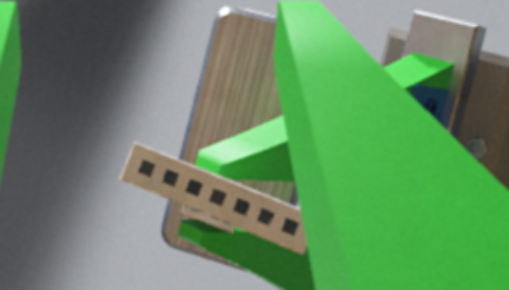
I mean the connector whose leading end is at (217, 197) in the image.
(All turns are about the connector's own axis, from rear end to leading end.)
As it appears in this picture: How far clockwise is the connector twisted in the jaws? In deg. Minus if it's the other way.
7
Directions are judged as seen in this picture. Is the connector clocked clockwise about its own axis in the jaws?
Yes
